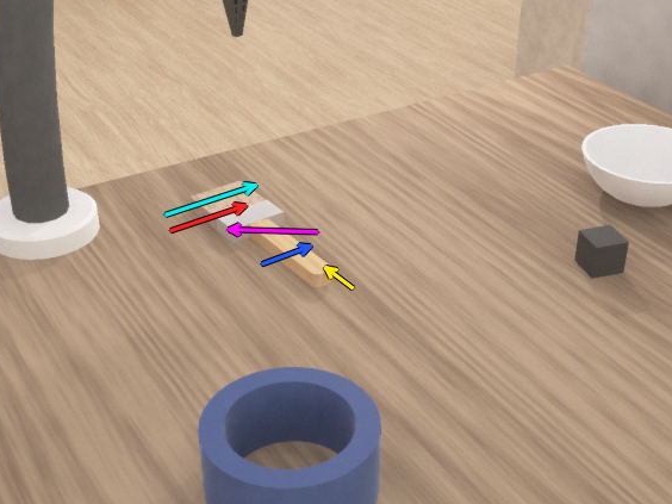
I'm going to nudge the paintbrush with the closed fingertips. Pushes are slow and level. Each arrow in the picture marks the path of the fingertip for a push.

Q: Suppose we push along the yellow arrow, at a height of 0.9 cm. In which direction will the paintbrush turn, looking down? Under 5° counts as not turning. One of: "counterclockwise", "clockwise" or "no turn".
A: no turn
